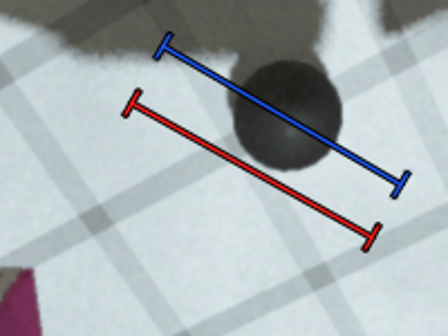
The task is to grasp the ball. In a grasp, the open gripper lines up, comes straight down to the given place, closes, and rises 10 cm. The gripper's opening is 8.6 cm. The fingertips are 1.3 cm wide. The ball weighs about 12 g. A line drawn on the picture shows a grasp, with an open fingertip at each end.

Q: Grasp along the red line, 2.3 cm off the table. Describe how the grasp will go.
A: It slips out as the fingers close.
